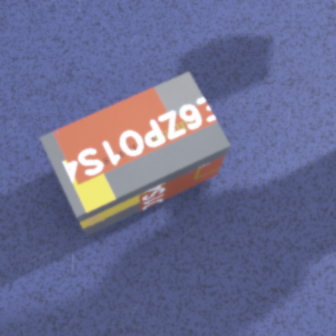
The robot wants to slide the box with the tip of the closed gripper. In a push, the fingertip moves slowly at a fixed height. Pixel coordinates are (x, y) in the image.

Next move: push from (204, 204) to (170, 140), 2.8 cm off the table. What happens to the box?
It slides, and turns counterclockwise by about 25° (seen from above).
